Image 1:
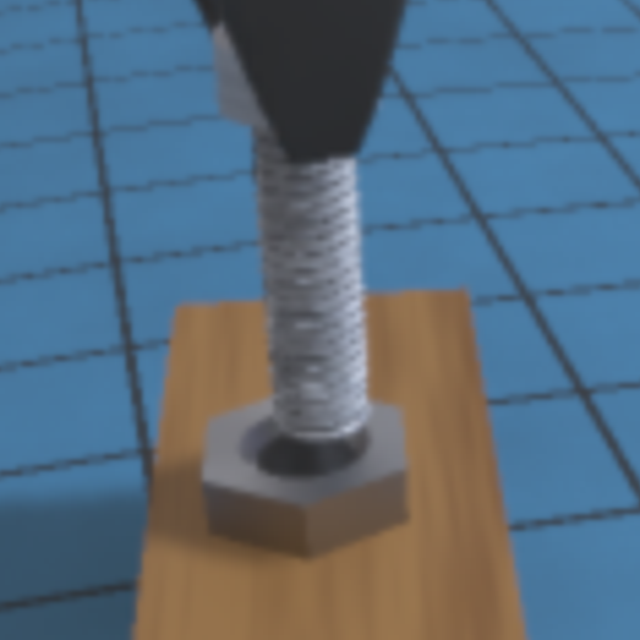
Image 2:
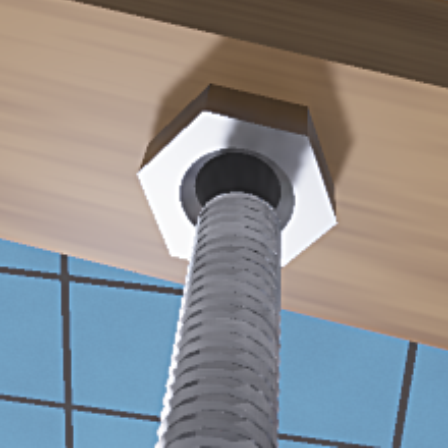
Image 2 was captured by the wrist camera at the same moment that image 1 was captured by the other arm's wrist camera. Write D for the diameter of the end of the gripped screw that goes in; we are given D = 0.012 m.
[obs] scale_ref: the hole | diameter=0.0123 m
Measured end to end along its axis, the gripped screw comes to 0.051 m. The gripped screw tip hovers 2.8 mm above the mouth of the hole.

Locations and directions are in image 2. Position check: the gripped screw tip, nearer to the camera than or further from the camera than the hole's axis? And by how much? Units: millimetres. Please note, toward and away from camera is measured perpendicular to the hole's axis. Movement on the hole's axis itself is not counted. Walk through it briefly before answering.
Image 2: tip at (239, 226), hole at (236, 198)
Image 1: tip at (321, 417), hole at (304, 442)
Let g be the gap along the axis, d the offset away from image 2's camera, and s the offset to the right in image 2
s ≈ 0.9 mm
In image 2 it looks 3.6 mm out along the axis: 0.6 g + 0.8 d - 0.01 s = 3.6
In image 1 it looks 2.9 mm out along the axis: 0.85 g + 0.03 d + 0.52 s = 2.9
Solving: g = 2.8 mm, d = 2.4 mm
Answer: 2.4 mm further
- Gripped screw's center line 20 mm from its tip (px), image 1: (311, 270)
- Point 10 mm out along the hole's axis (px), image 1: (299, 372)
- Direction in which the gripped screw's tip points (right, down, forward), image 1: [0.00, 0.76, 0.65]
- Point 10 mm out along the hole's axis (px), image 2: (229, 246)
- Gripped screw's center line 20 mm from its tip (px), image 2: (227, 341)
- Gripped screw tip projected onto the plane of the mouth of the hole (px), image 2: (240, 213)
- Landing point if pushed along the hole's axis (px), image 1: (322, 437)

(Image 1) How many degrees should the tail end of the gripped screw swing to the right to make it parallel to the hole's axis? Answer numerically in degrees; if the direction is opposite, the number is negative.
0
